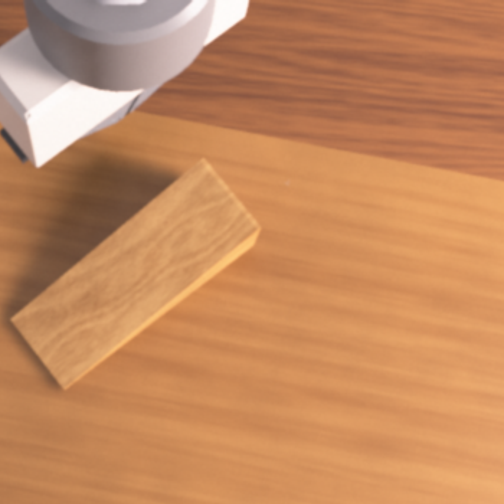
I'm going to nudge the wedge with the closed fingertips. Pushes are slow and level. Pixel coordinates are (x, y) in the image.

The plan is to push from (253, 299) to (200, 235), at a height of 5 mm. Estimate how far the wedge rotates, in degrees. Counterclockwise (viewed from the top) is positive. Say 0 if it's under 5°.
20

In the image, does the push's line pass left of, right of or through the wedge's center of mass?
Right of it

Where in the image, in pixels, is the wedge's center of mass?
(159, 257)
